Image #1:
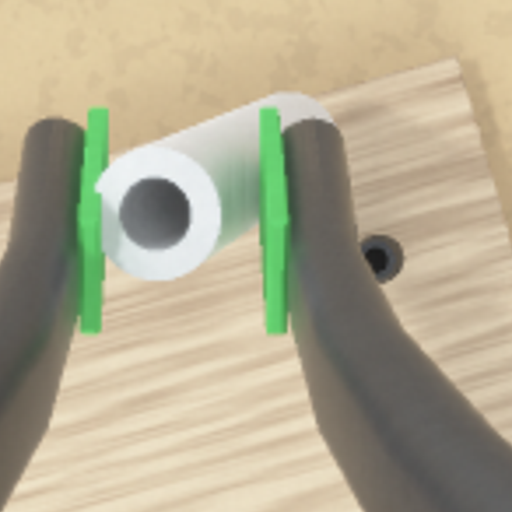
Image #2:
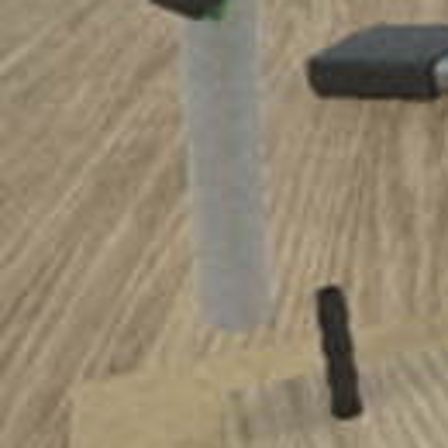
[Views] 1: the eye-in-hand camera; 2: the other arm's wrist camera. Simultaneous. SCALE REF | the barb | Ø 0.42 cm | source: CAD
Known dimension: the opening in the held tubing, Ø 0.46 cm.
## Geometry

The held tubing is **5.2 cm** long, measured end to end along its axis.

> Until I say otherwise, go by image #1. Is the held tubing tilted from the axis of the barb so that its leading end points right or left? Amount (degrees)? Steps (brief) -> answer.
Leading end at x=289, y=141
50 mm back along its center line: x=163, y=209
If it were straight, that would be at x=239, y=109
The difference has a component of 78.1 px left
At about 15.7 px/mm, that's 78.1 / 15.7 = 5.0 mm
Its back end leans asin(5.0 / 50) = 6° that way, so its leading end points right
So: 6° right

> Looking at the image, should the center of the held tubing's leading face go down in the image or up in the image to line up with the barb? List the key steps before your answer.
Leading end at x=289, y=141, barb at x=375, y=260
Gap along the axis ≈ 1.3 mm
Pushed straight on, it lands at x=290, y=142
Its miss has a component of 118.3 px up in the image
Scale that way ≈ 11.94 px/mm
Offset = 118.3 / 11.94 = 9.9 mm
So: down

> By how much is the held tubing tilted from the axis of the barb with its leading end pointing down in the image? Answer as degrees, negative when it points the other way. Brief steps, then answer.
Leading end at x=289, y=141
50 mm back along its center line: x=163, y=209
If it were straight, that would be at x=239, y=109
The difference has a component of 99.7 px down in the image
At about 15.85 px/mm, that's 99.7 / 15.85 = 6.3 mm
Its back end leans asin(6.3 / 50) = 7° that way, so its leading end points up in the image
So: -7
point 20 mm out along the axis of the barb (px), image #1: x=368, y=262
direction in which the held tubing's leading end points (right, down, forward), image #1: [0.22, 0.01, 0.98]
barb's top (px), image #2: x=329, y=290
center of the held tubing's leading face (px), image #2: x=236, y=313
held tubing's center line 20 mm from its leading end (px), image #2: x=225, y=155
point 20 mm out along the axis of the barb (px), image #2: x=306, y=131
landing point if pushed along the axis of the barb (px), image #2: x=238, y=323

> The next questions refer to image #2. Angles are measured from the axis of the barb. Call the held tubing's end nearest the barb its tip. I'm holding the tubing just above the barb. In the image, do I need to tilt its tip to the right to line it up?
Yes
